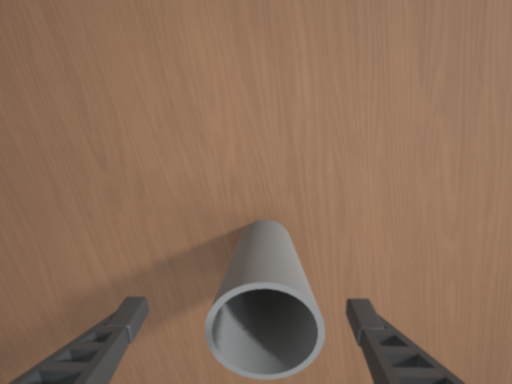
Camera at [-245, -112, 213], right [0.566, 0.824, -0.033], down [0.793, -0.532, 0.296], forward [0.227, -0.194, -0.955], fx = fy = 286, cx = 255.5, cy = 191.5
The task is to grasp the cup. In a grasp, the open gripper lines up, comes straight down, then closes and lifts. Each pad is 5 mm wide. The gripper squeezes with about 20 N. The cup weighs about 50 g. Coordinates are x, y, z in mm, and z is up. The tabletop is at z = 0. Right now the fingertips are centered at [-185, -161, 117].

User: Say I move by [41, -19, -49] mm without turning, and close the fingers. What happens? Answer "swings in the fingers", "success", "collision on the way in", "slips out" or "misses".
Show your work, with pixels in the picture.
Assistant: Open fingertips: [200, 312] and [330, 313]
Their height above the table: 68 mm
Way in: clear.
The fingers overlap it by 29 mm from their tips.
Width at the pads: 55 mm
Once gripped, the pads press on it about 10° from head-on.
Weight: about 50 g
Center of mass: [264, 276], 12 mm horizontally from the middle of where it's gripped
The pads can hold that.
Answer: success

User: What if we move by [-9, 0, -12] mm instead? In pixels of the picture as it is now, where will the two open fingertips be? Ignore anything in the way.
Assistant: [146, 271] and [327, 271]

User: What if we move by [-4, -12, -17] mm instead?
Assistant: [137, 285] and [307, 286]

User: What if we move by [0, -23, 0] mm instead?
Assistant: [108, 329] and [296, 331]

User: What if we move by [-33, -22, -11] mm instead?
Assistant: [70, 256] and [253, 257]

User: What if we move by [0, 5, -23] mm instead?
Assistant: [175, 267] and [342, 268]

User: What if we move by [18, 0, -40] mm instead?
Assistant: [197, 278] and [342, 279]
